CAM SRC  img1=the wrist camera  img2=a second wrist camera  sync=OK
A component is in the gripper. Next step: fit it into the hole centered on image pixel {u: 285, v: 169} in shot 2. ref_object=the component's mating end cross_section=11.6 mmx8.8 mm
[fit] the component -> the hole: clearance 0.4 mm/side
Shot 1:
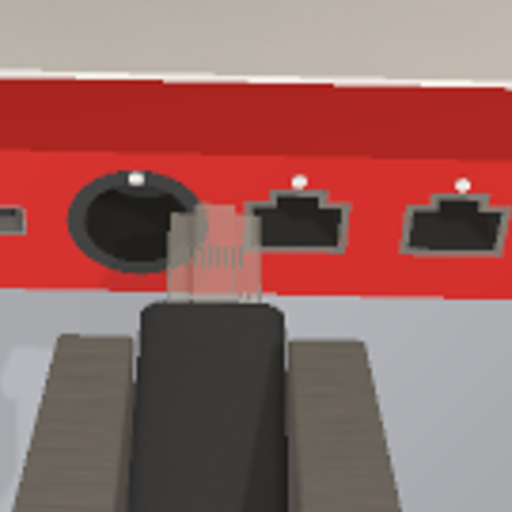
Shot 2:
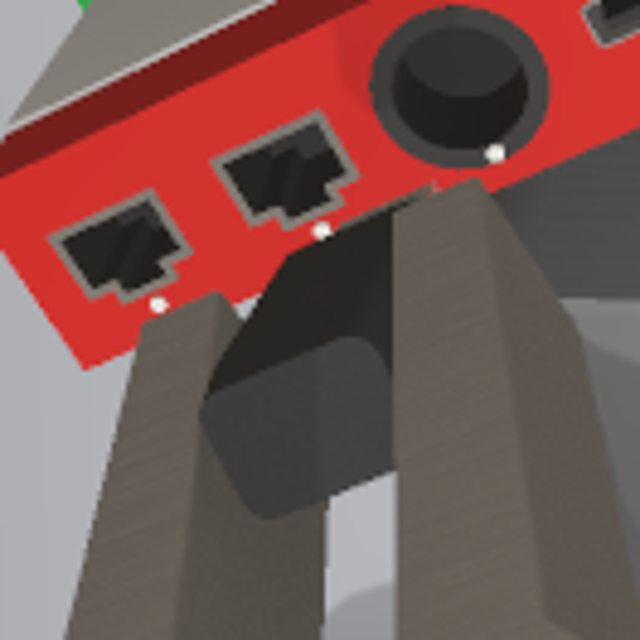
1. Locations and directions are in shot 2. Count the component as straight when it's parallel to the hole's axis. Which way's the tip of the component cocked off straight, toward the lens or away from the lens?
Away
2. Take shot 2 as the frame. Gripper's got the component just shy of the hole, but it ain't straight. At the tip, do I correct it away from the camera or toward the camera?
Toward
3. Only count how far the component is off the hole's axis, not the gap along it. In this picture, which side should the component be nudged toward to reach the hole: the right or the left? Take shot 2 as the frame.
It should be nudged toward the left.
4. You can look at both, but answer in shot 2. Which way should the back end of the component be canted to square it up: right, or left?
It should be canted right.
